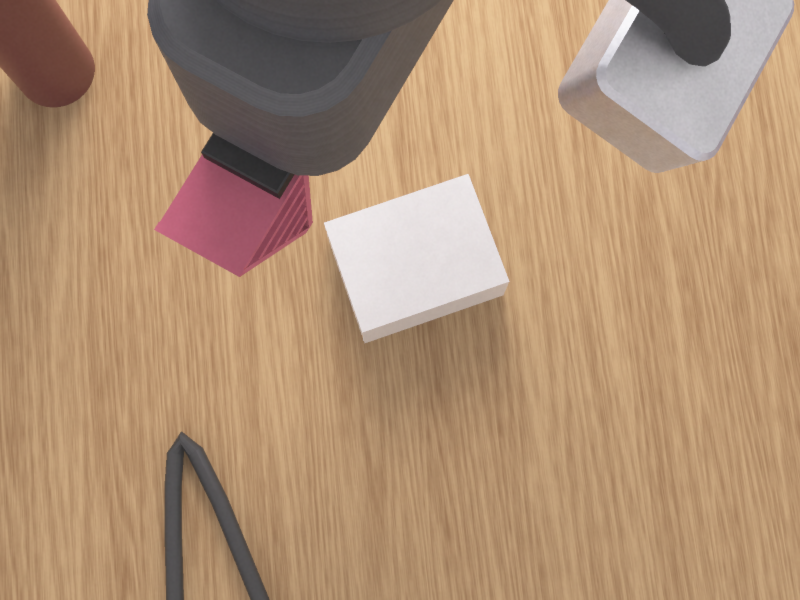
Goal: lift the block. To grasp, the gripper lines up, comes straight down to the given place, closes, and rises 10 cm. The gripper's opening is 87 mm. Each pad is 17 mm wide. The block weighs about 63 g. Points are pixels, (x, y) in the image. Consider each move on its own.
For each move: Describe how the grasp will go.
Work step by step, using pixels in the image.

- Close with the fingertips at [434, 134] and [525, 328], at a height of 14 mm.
Way in: clear.
The fingers overlap it by 12 mm from their tips.
Width at the pads: 45 mm
Once gripped, the pads press on it head-on.
Weight: about 63 g
Center of mass: [415, 259], 27 mm horizontally from the middle of where it's gripped
The pads can hold that.
Answer: It's held firmly, and lifts cleanly.

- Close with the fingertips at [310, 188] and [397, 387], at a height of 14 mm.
Way in: clear.
The fingers overlap it by 12 mm from their tips.
Width at the pads: 45 mm
Once gripped, the pads press on it head-on.
Weight: about 63 g
Center of mass: [415, 259], 26 mm horizontally from the middle of where it's gripped
The pads can hold that.
Answer: It's held firmly, and lifts cleanly.

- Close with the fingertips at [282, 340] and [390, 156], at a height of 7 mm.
Way in: clear.
The fingers overlap it by 19 mm from their tips.
They meet a corner or a slope.
That's too steep for friction to hold.
Answer: It slips out as the fingers close.

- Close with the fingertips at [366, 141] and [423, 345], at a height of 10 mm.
Way in: clear.
The fingers overlap it by 16 mm from their tips.
Width at the pads: 45 mm
Once gripped, the pads press on it head-on.
Weight: about 63 g
Center of mass: [415, 259], 6 mm horizontally from the middle of where it's gripped
The pads can hold that.
Answer: It's held firmly, and lifts cleanly.

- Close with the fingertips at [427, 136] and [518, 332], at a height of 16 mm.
Way in: clear.
The fingers overlap it by 10 mm from their tips.
Width at the pads: 45 mm
Once gripped, the pads press on it head-on.
Weight: about 63 g
Center of mass: [415, 259], 25 mm horizontally from the middle of where it's gripped
The pads can hold that.
Answer: It's held firmly, and lifts cleanly.
